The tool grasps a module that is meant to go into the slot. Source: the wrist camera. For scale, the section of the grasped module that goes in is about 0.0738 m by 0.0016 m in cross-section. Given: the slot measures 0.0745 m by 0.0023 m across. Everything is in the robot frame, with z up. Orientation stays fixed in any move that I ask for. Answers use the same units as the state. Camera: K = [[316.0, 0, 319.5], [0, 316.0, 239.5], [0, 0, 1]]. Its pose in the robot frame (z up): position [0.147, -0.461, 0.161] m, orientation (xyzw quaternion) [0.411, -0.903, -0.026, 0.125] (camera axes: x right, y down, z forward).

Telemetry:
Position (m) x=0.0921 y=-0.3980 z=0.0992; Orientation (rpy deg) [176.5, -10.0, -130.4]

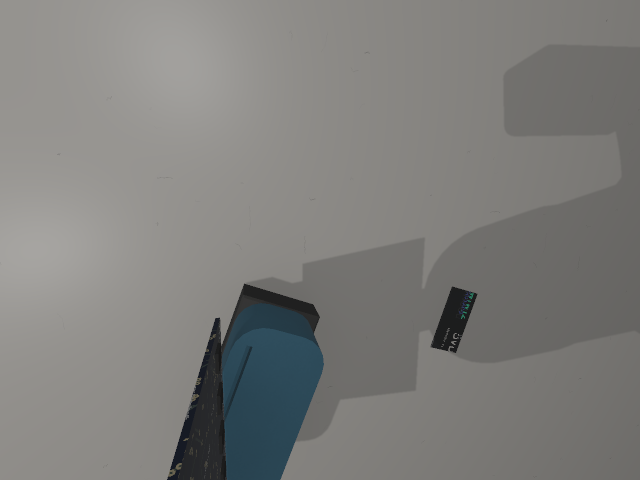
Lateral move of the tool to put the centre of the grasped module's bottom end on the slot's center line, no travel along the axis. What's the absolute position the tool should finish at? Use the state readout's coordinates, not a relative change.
x=0.0855 y=-0.3892 z=0.0992

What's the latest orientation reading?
[176.5, -10.0, -130.4]
